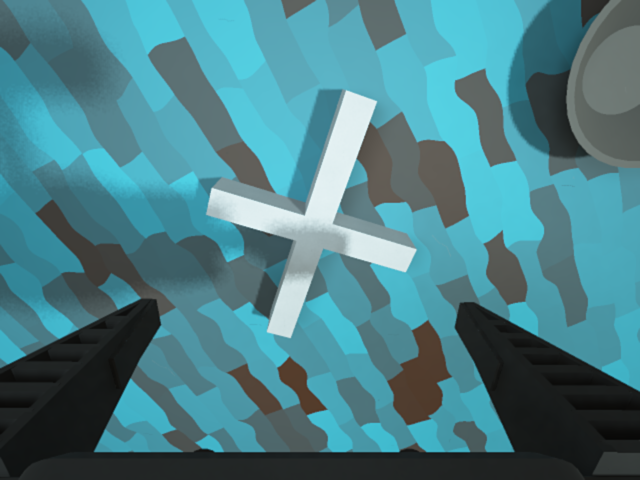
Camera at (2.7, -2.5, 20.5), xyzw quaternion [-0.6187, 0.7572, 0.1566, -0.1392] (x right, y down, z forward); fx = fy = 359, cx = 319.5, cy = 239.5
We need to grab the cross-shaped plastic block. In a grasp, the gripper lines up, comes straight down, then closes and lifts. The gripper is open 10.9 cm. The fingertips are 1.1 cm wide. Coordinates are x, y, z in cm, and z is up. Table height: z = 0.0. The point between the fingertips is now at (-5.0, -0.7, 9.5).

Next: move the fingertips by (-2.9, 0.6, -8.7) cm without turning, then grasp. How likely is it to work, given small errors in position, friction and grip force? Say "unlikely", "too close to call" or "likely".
too close to call

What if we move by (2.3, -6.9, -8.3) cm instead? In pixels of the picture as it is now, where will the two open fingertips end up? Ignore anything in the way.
(326, 161) and (527, 165)

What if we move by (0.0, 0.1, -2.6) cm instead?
(180, 275) and (431, 279)
